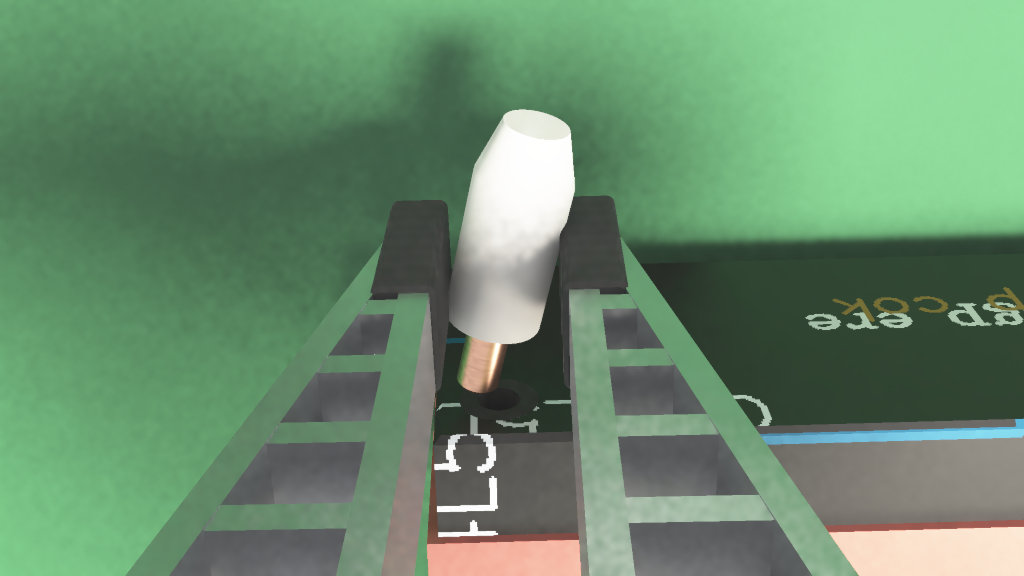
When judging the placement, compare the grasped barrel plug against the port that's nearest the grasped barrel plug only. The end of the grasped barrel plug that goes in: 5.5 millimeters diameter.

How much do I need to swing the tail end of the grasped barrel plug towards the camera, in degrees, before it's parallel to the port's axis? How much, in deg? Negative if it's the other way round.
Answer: -5

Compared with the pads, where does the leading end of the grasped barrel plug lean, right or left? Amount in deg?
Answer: 13° left

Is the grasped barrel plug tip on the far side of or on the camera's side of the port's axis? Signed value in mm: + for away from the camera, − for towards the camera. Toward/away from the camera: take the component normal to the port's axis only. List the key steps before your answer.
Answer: Leading end at (476, 385), port at (499, 399)
Gap along the axis ≈ 3.0 mm
Pushed straight in, it lands at (477, 404)
Its miss has a component of 4.8 px towards the camera
Scale that way ≈ 3.93 px/mm
Offset = 4.8 / 3.93 = 1.2 mm
Final answer: -1.2

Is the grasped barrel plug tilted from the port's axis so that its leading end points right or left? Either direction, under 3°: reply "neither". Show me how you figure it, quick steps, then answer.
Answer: Leading end at (476, 385)
30 mm back along its center line: (523, 184)
If it were straight, that would be at (468, 171)
The difference has a component of 53.6 px right
At about 8.32 px/mm, that's 53.6 / 8.32 = 6.4 mm
Its tail end leans asin(6.4 / 30) = 12° that way, so its leading end points left
Final answer: Left

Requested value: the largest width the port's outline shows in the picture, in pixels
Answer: 42

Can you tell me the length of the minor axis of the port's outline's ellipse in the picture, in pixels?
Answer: 22

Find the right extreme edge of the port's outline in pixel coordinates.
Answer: (520, 398)

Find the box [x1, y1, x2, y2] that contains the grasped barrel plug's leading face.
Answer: [462, 376, 490, 394]

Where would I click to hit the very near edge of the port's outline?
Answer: (499, 410)

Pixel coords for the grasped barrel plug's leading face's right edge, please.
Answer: (490, 387)

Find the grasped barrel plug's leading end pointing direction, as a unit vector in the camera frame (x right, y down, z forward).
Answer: [-0.20, 0.84, 0.51]
